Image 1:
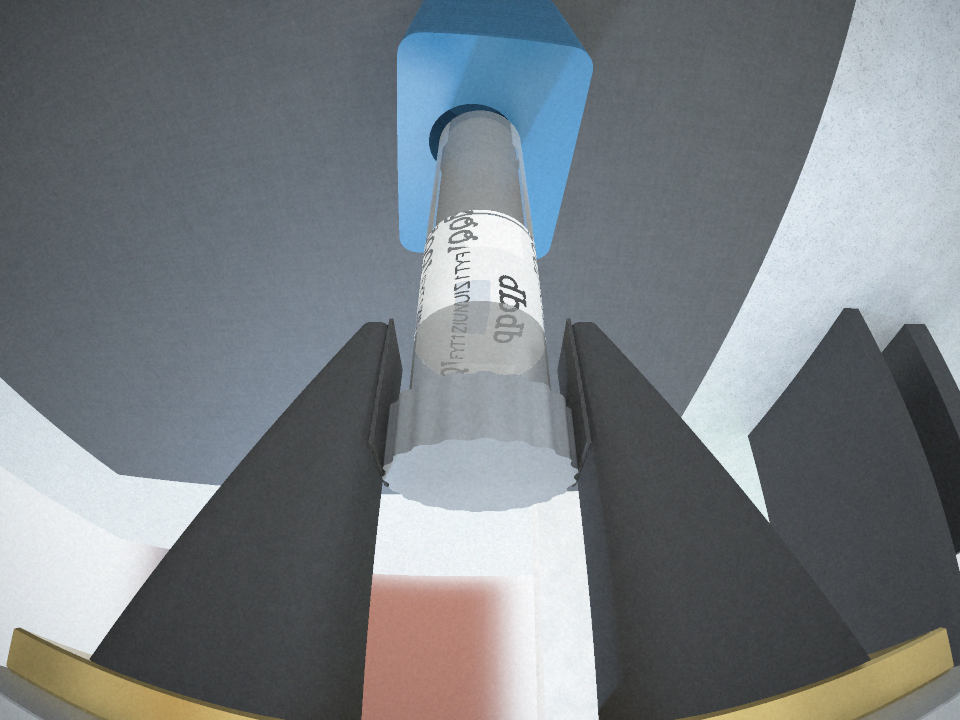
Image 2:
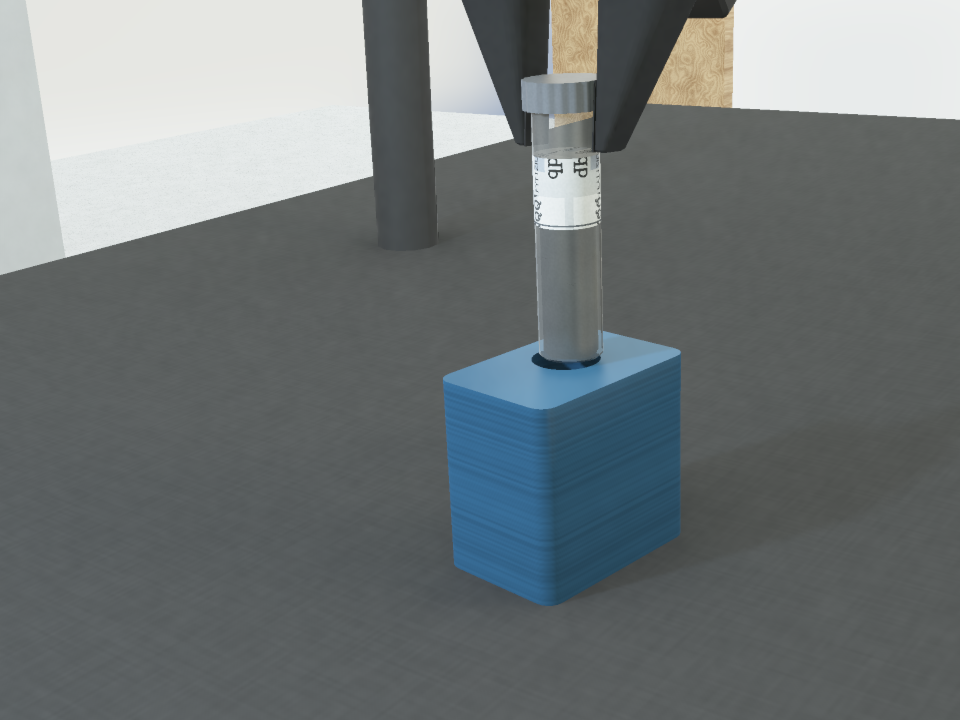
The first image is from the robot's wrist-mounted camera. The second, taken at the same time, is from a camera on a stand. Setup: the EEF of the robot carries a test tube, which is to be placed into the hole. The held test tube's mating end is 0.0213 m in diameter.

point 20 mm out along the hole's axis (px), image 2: (564, 300)

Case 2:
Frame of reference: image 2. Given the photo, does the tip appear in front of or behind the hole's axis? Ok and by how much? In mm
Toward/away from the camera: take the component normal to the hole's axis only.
1.0 mm in front

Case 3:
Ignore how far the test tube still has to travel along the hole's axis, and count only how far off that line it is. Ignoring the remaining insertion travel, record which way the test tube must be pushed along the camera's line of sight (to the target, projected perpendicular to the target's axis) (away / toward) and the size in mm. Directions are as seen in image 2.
Away, 1.0 mm
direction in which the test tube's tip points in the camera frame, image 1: [0.00, -0.81, 0.59]
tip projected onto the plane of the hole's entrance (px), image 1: (480, 141)
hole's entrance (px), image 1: (472, 142)
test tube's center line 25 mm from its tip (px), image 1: (480, 197)
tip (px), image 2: (571, 353)
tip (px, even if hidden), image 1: (480, 144)
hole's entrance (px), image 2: (565, 358)
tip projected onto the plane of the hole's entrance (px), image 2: (571, 359)
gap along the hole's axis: 1.9 mm
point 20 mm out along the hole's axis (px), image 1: (471, 182)
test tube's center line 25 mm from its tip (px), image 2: (569, 281)

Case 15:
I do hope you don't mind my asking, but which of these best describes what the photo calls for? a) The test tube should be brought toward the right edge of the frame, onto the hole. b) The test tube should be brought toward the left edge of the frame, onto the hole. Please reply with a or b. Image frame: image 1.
b

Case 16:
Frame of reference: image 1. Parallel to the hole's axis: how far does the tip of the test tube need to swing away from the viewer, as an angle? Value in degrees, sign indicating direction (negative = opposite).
0.0

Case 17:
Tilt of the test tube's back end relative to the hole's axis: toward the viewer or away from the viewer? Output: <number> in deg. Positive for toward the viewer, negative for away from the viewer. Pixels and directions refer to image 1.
0.0
